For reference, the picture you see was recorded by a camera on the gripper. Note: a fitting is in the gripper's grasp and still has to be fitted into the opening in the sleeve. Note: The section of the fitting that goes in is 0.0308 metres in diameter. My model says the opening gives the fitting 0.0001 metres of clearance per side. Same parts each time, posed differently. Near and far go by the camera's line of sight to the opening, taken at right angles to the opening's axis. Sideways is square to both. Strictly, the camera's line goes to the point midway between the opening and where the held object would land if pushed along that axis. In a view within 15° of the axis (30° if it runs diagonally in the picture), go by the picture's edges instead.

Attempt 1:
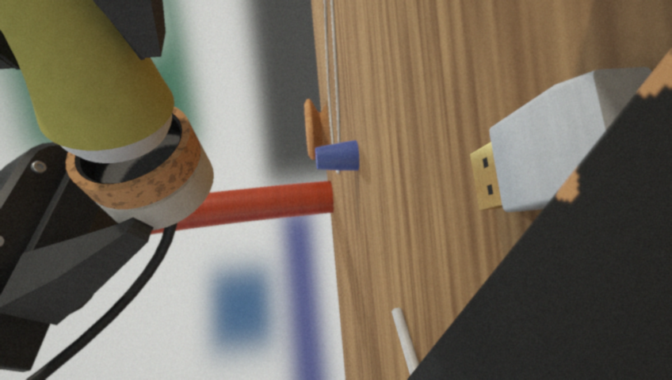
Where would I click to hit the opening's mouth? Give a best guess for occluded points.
(129, 142)

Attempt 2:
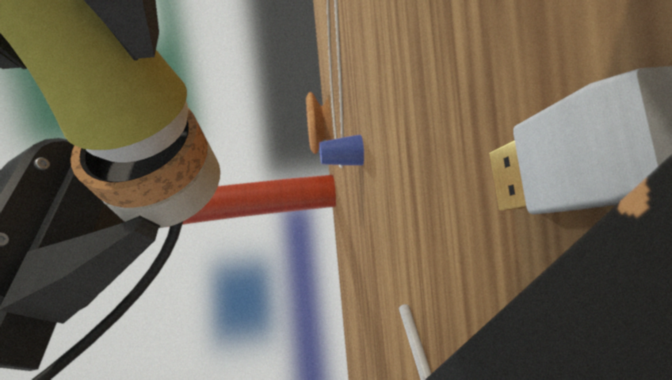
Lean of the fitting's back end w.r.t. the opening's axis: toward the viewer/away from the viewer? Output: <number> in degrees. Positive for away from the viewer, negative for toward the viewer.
2
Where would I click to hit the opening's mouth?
(135, 139)

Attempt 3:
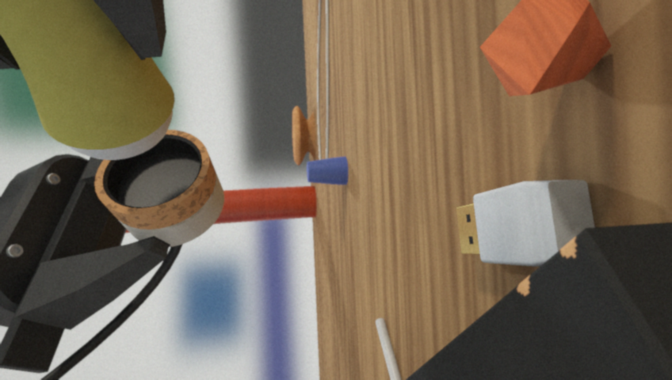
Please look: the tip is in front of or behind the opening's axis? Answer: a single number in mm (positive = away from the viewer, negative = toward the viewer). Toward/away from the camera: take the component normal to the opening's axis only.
1.9
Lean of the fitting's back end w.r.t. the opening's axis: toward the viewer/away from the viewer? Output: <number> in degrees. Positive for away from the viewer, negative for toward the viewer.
-5
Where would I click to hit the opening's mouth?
(153, 168)

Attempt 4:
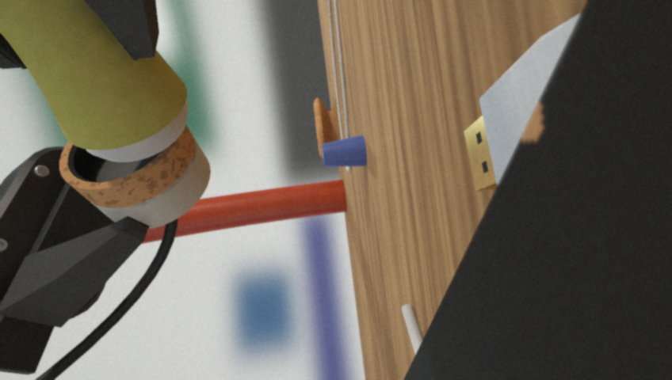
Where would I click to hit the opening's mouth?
(121, 140)

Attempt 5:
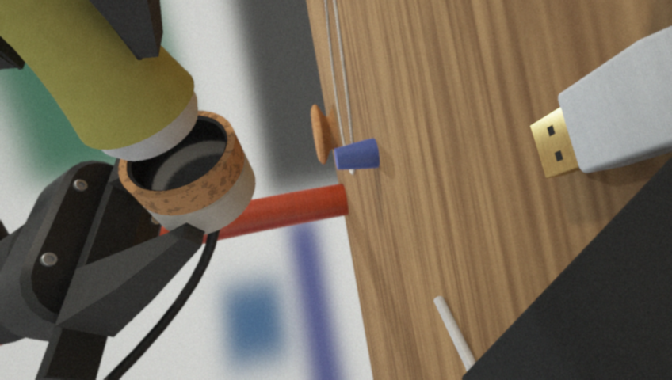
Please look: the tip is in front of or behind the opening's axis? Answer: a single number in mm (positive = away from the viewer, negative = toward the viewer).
2.0
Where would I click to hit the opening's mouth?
(177, 150)

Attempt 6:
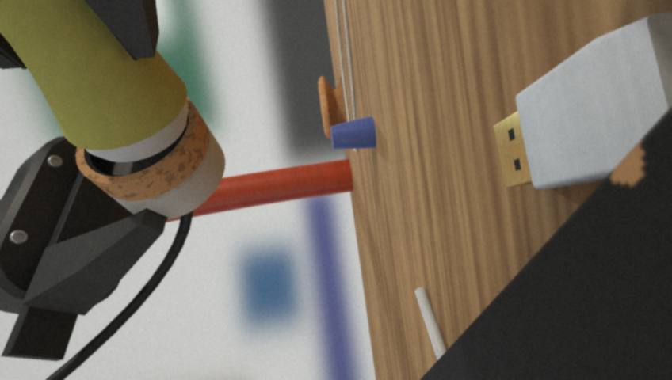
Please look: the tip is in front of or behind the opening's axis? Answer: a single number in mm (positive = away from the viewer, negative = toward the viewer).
-1.9
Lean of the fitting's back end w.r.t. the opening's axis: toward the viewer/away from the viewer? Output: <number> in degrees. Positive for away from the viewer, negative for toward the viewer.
0
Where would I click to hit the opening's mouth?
(136, 132)

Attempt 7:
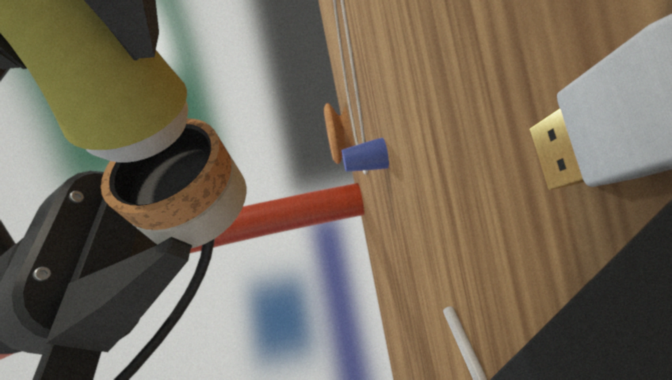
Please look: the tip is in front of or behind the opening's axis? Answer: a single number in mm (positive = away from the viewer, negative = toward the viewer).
6.8
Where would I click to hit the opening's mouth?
(160, 161)

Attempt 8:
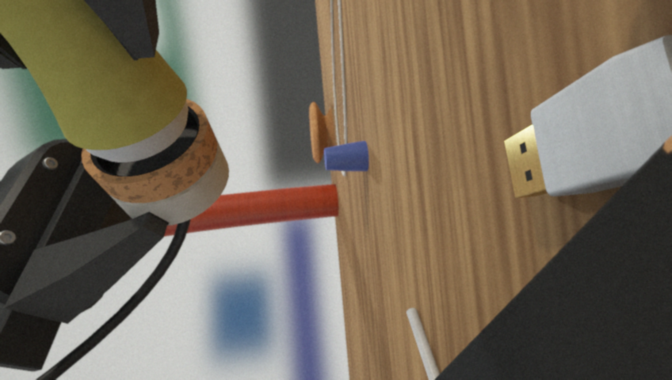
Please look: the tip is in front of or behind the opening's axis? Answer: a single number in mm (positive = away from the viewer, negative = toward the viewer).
0.0
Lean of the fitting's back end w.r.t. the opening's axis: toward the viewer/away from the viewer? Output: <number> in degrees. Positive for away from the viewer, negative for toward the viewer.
0
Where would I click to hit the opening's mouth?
(146, 135)
